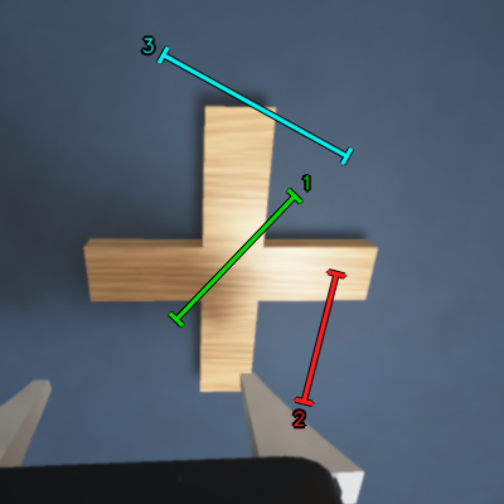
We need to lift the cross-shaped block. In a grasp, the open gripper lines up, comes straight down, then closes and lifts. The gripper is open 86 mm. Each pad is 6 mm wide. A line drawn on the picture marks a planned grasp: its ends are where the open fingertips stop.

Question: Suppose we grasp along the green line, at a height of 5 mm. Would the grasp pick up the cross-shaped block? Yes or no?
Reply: Yes
